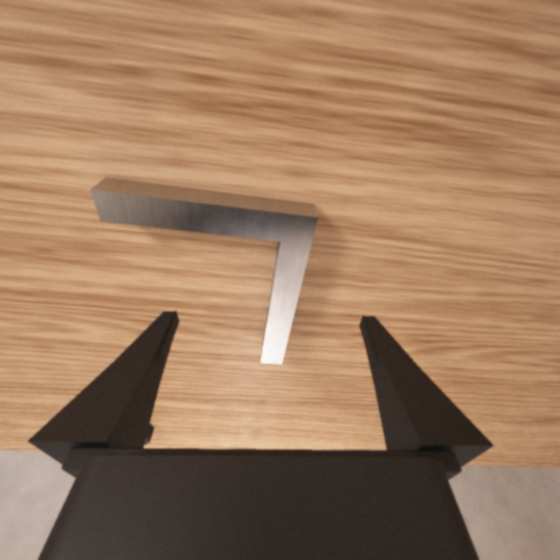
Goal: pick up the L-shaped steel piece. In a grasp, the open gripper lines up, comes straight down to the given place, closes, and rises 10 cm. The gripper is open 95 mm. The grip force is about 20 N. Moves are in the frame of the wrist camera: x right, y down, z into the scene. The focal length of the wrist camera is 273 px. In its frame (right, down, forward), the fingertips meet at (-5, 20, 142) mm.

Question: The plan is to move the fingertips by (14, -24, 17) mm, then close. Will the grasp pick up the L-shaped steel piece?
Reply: Yes.

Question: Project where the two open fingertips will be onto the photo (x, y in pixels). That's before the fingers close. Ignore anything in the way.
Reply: (213, 270) and (375, 274)

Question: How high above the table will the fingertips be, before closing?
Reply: 10 mm

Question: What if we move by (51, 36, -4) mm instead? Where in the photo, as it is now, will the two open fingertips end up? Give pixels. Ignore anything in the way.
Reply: (276, 388) and (462, 391)

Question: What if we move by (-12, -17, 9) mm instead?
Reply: (161, 281) and (333, 286)

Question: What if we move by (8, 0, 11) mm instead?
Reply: (200, 313) and (368, 317)

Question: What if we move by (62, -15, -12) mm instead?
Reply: (301, 288) and (496, 293)
